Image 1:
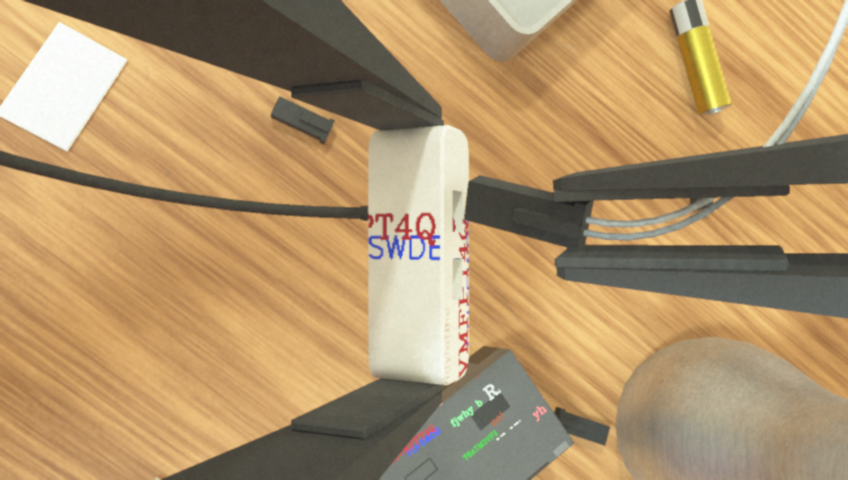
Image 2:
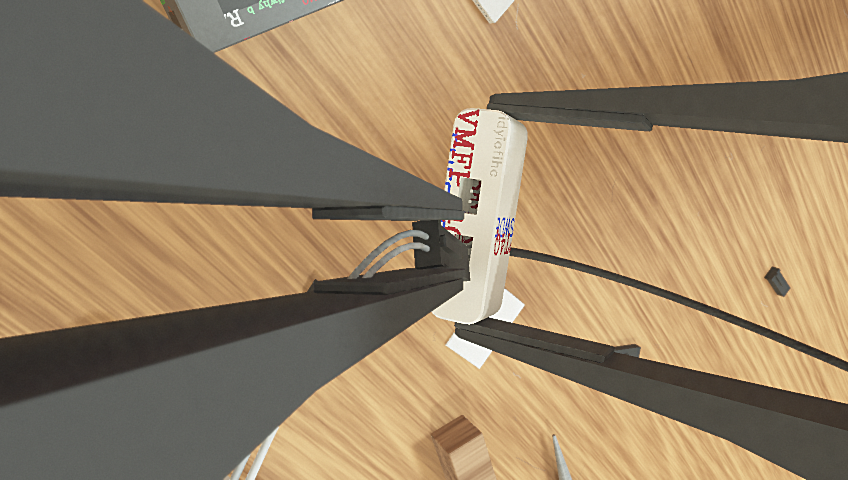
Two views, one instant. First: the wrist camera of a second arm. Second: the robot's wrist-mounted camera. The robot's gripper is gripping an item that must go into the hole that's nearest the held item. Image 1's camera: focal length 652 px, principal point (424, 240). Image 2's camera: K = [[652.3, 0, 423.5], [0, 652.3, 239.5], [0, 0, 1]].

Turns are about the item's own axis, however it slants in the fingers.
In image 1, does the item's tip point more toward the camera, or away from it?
Away

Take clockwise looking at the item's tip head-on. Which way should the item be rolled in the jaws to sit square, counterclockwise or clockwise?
Counterclockwise
